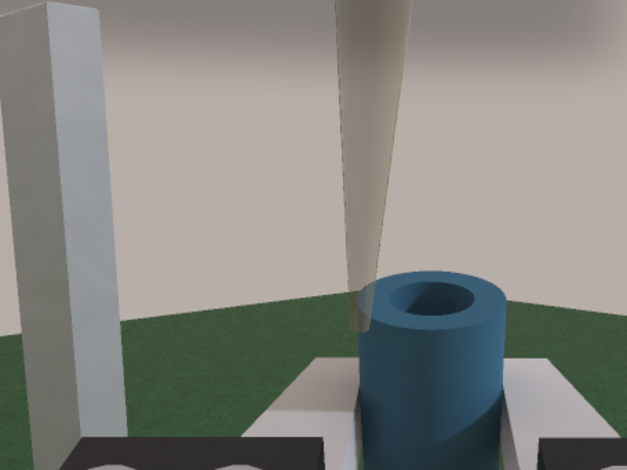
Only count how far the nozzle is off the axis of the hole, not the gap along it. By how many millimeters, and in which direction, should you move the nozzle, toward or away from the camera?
10.5 mm away from the camera
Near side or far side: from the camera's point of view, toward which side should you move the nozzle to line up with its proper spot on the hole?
Far side
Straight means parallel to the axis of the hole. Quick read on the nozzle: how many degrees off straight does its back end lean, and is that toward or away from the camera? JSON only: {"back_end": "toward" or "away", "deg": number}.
{"back_end": "toward", "deg": 7}
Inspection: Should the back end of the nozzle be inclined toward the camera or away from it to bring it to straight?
The back end should be inclined 7° away from the camera.
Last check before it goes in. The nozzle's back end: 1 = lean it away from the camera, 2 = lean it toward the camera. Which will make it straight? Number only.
1
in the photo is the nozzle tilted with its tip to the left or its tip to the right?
left
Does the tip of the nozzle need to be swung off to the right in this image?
Yes.
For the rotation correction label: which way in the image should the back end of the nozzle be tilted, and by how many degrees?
Left, 4°
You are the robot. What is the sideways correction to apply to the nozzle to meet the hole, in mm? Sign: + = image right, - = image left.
+6.4 mm
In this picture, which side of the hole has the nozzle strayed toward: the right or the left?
It has strayed toward the left.
